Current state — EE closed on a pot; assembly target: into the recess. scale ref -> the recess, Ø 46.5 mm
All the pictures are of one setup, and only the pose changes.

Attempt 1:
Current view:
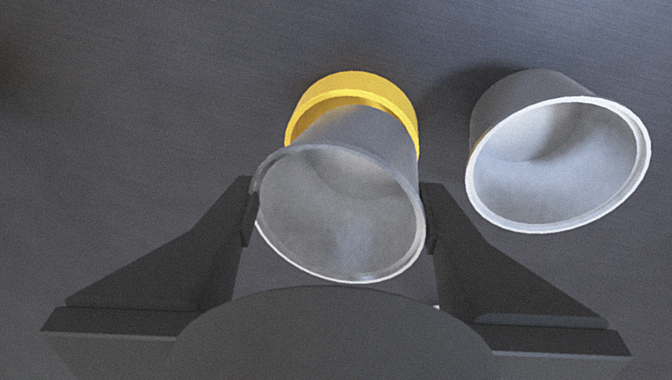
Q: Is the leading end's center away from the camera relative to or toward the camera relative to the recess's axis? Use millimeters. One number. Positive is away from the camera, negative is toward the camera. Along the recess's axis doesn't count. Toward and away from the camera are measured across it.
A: -5.6

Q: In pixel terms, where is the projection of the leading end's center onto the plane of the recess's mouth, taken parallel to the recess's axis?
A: [362, 142]

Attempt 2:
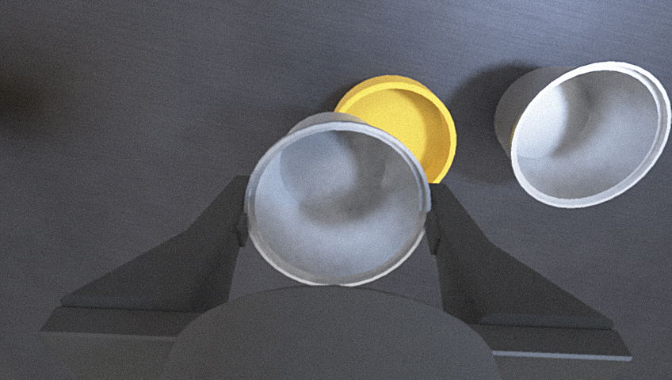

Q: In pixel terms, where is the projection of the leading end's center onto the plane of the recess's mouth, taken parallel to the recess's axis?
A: [334, 149]

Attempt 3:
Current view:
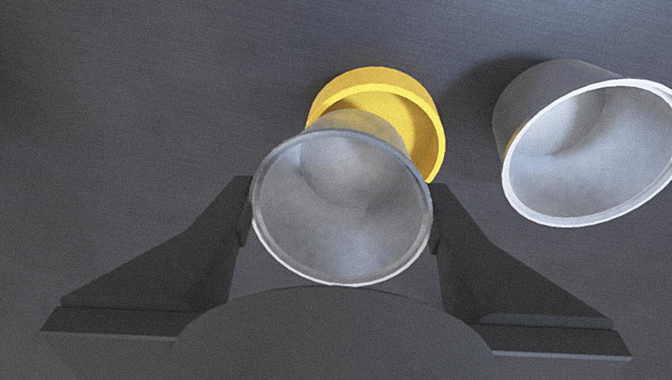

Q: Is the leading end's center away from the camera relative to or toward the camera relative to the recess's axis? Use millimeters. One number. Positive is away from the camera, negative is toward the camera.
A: 1.8

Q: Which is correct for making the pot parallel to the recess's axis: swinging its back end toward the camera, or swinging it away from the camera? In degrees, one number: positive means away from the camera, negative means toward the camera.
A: 6.4

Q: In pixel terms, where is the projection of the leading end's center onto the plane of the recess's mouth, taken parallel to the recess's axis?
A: [352, 156]

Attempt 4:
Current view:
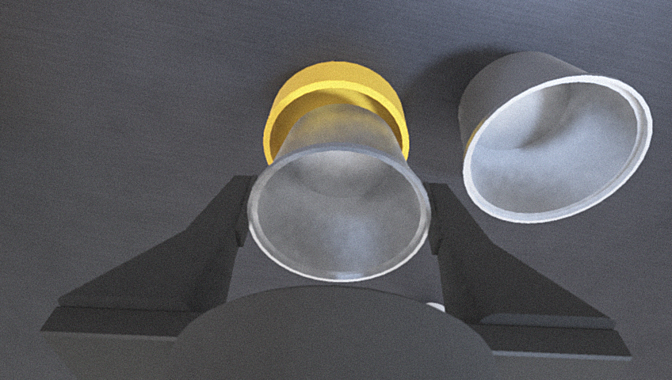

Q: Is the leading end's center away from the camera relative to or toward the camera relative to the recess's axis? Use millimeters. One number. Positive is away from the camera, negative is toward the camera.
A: 1.4

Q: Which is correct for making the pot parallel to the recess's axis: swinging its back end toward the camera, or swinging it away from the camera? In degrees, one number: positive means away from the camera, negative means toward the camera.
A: 0.1

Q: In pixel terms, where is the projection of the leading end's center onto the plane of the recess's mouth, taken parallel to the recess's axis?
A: [341, 153]
